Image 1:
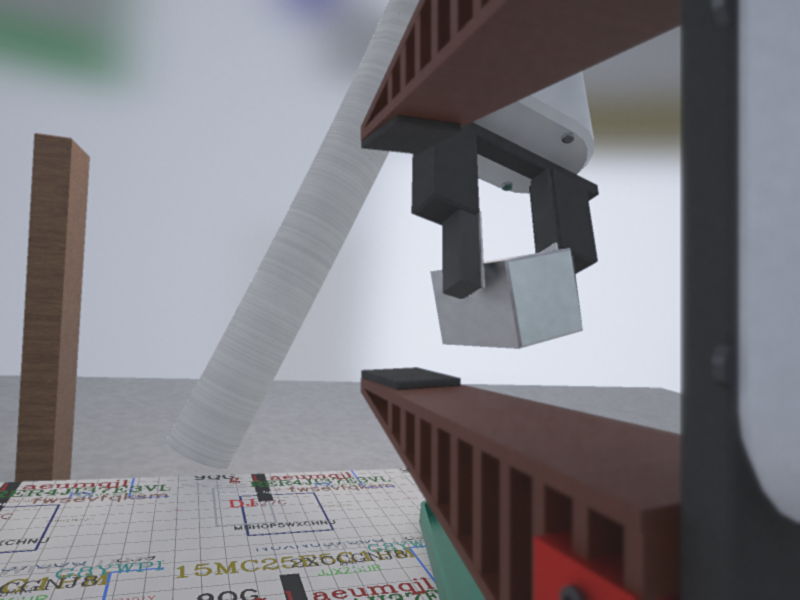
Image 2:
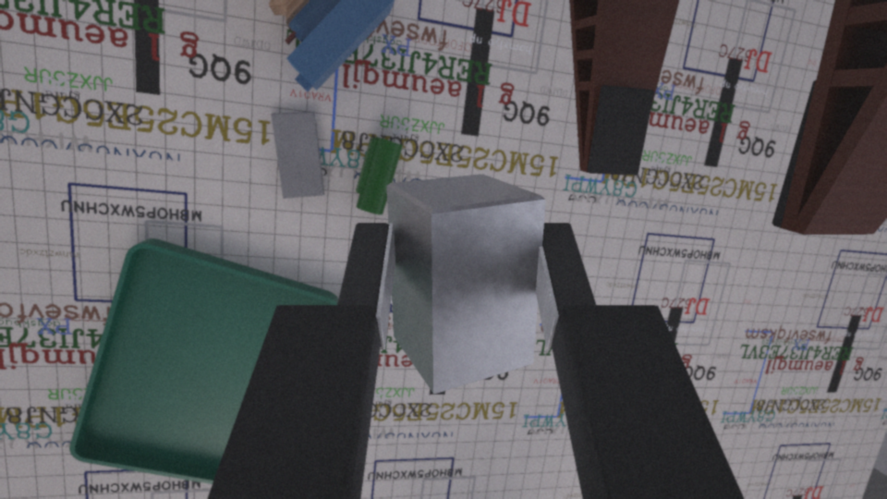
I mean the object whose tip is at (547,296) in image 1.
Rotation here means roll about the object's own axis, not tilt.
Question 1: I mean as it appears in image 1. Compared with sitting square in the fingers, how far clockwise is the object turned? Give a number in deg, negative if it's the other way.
-25
